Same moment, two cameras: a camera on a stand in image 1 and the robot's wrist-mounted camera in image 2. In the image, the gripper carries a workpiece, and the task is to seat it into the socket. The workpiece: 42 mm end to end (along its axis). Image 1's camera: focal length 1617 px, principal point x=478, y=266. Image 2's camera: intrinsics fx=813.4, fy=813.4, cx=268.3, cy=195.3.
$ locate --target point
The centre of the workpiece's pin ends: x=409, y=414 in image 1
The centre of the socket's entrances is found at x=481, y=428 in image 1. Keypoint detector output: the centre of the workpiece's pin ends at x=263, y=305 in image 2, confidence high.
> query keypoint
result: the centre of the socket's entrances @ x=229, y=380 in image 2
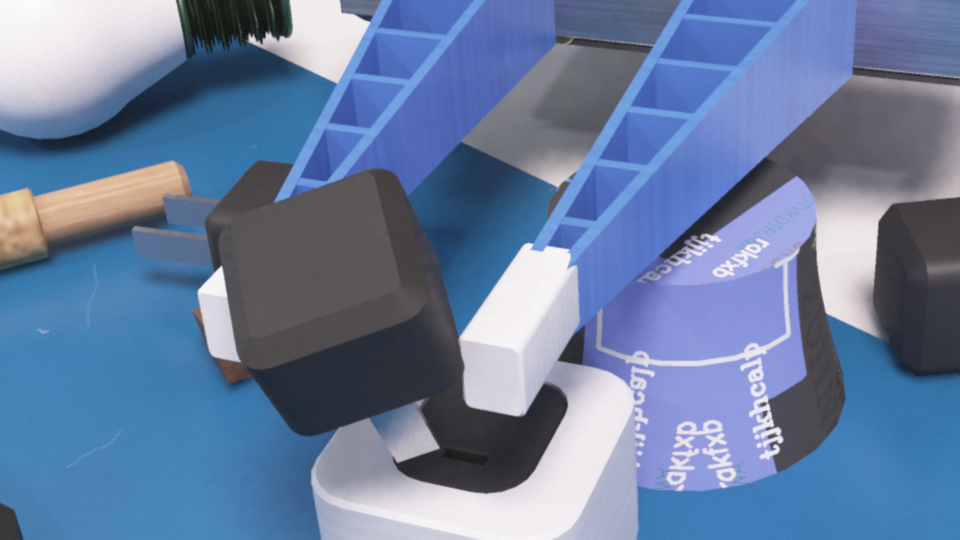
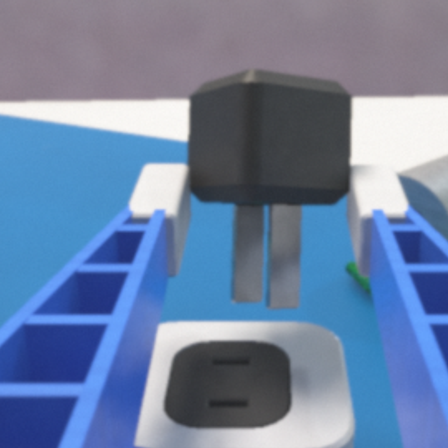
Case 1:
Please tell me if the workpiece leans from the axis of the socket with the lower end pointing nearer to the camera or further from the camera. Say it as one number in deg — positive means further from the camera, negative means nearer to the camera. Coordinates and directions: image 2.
-24
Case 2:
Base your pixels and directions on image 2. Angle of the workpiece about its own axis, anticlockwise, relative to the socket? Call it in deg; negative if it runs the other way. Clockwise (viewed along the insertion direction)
32
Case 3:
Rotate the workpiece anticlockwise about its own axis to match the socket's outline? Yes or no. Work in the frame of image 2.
no
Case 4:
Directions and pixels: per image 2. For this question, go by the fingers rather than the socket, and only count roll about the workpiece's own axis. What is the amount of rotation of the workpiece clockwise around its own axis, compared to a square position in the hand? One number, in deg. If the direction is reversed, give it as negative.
-32
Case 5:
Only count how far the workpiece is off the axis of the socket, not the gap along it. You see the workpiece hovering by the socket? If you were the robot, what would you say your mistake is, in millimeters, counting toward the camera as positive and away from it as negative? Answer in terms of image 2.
-10.3 mm
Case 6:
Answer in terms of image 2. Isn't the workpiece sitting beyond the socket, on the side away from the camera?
Yes
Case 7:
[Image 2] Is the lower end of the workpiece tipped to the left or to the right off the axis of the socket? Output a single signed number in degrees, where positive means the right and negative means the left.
-2
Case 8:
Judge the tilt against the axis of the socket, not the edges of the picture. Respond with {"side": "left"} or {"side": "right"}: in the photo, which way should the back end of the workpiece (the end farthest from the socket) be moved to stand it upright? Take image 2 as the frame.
{"side": "left"}
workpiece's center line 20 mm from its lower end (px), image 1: x=366, y=343
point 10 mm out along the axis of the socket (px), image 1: x=476, y=375
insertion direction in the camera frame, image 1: [0.08, 0.83, 0.55]
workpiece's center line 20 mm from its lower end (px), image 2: x=266, y=198
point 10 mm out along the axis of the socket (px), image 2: x=228, y=331
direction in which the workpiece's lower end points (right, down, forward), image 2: [-0.03, 1.00, -0.04]
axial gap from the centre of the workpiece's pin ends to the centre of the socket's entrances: 9.4 mm
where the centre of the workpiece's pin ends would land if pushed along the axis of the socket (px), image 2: x=264, y=349
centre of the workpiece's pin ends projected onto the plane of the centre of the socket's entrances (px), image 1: x=415, y=464
